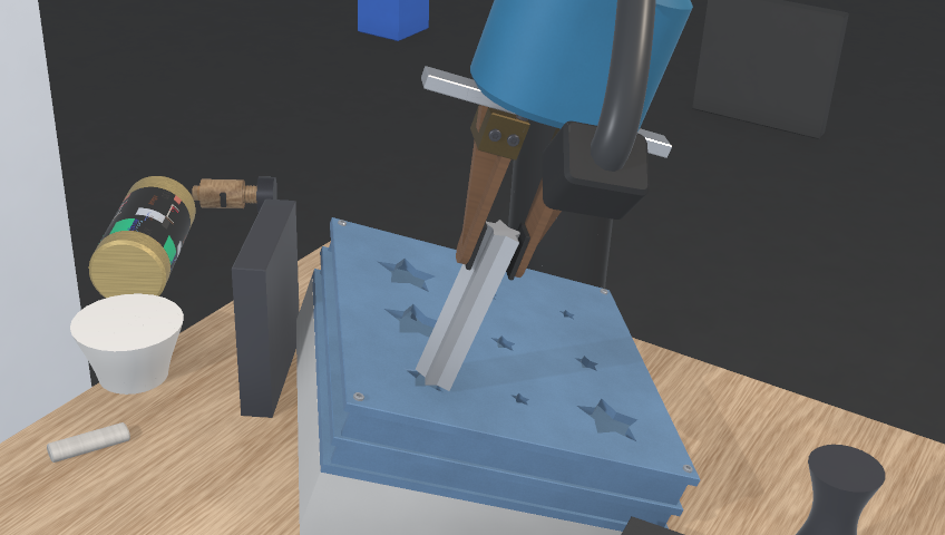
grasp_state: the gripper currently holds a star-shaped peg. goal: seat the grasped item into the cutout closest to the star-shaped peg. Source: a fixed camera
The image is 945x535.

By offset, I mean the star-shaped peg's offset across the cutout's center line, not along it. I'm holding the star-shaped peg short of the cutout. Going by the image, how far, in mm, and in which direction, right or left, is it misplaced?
3.6 mm, right

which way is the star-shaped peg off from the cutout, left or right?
right

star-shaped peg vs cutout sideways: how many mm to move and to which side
3.6 mm, left

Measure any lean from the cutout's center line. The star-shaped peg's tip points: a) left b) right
a

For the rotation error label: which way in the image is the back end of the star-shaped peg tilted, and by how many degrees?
Right, 2°
